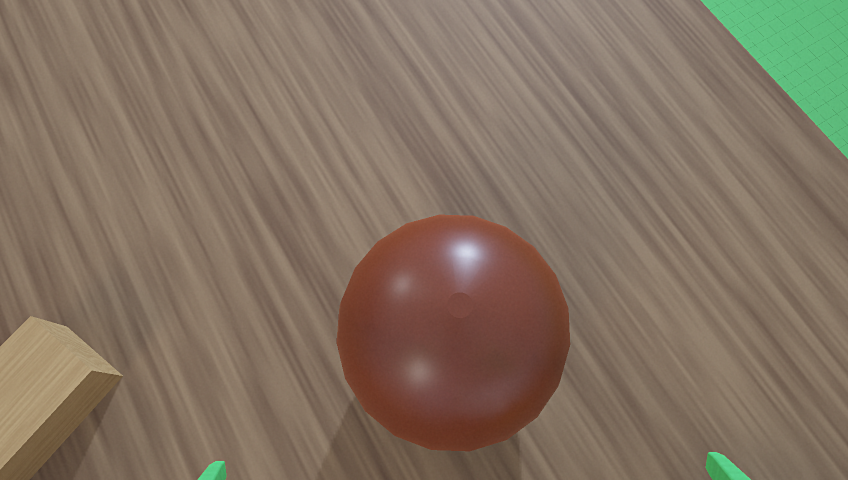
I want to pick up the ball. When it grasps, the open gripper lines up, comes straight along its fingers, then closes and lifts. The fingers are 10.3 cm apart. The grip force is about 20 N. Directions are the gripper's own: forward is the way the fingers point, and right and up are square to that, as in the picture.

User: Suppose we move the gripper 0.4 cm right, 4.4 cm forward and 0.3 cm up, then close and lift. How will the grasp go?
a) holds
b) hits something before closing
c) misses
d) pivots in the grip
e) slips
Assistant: a

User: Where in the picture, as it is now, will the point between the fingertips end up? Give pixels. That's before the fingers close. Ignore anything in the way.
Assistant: (468, 353)

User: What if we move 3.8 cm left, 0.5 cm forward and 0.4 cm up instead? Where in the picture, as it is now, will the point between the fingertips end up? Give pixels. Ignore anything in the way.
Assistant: (291, 439)

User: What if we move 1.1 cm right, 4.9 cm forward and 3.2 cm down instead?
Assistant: (487, 446)
